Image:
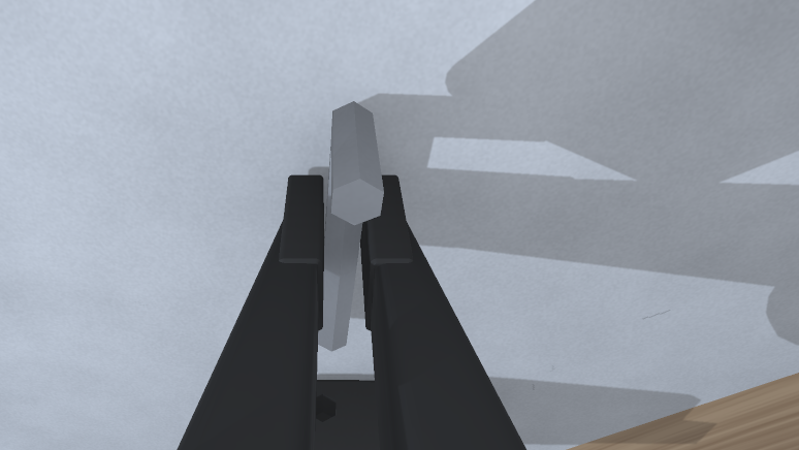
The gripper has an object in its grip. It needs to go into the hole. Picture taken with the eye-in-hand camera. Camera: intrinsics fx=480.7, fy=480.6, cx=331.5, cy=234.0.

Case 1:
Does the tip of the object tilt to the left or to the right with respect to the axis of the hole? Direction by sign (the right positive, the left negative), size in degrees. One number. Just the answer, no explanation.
-3

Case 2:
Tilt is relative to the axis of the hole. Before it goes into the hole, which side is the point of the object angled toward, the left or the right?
It's angled toward the left.

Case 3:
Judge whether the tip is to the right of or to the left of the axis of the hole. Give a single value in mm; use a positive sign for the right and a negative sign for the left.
2

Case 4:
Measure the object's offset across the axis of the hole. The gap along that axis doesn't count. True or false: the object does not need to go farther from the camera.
True
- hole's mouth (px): [322, 407]
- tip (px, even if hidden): [331, 339]
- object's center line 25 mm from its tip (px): [340, 256]
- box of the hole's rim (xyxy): [309, 394, 336, 421]
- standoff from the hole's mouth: 23 mm
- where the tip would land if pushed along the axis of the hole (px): [330, 395]
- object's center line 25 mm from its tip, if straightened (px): [334, 255]
